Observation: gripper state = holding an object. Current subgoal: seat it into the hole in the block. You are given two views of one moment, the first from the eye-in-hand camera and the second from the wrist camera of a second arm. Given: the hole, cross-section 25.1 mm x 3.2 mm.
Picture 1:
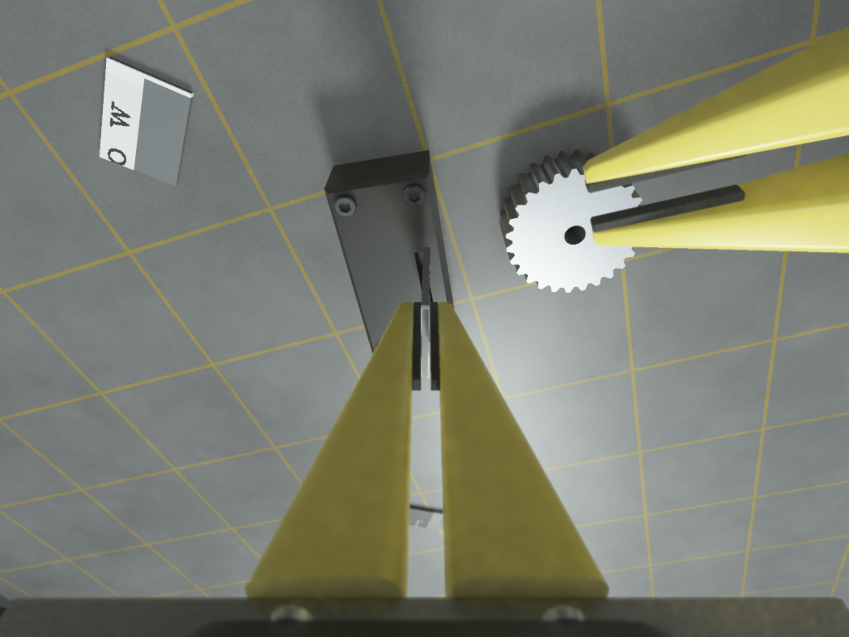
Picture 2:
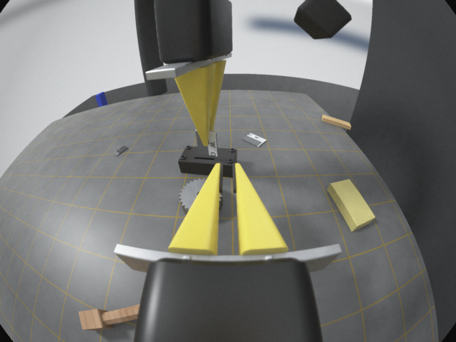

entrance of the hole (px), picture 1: (425, 284)
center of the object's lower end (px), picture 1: (426, 280)
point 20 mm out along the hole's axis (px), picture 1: (425, 319)
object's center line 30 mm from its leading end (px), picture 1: (425, 340)
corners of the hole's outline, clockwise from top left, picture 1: (414, 252), (423, 251), (435, 313), (426, 314)
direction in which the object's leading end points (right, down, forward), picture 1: [0.02, -0.60, 0.80]
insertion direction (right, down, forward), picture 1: [0.00, -0.59, 0.80]
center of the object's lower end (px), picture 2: (208, 154)
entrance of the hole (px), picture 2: (204, 158)
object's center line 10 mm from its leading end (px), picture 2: (207, 147)
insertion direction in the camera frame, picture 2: [0.02, 0.73, 0.68]
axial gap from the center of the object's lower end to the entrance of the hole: 7.9 mm
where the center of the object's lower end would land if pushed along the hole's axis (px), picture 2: (208, 159)
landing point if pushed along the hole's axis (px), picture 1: (426, 267)
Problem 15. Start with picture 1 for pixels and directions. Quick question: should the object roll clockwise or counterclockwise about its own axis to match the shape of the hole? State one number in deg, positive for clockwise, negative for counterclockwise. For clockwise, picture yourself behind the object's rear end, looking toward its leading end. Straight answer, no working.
-9
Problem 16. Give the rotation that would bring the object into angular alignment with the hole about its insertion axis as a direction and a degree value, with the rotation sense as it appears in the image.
anticlockwise 9 deg
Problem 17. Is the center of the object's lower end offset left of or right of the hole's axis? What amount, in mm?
right, 0.5 mm
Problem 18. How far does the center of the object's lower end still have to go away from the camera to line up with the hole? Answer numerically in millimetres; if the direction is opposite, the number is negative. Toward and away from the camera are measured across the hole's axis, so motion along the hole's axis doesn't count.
6.5
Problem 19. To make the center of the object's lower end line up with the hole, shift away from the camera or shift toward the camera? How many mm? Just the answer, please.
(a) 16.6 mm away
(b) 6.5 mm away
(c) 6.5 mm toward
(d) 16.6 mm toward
b
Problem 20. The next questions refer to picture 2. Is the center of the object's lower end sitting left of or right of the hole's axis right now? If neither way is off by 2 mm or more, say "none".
right
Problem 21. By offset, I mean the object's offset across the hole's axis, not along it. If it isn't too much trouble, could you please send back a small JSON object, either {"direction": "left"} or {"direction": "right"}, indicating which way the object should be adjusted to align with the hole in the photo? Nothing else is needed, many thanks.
{"direction": "left"}
